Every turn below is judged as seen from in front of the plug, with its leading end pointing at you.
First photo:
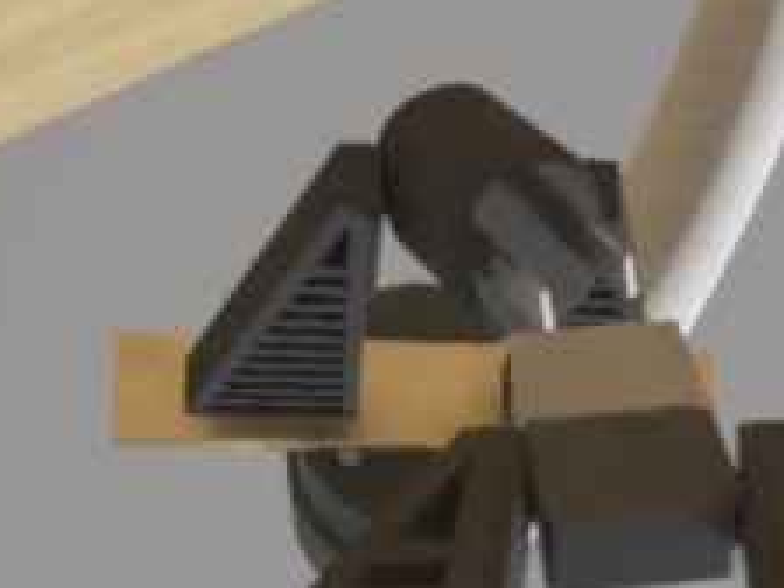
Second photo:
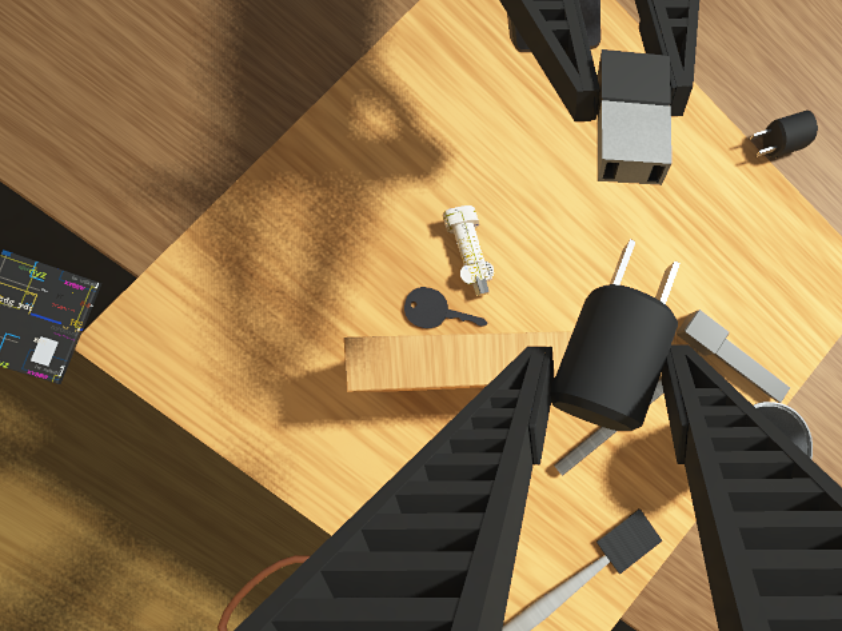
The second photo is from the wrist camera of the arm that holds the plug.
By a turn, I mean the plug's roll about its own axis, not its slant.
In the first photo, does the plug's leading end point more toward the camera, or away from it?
Toward
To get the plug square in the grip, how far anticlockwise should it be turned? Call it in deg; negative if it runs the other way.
-16
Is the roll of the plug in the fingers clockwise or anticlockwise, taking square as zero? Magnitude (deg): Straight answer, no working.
16 deg anticlockwise
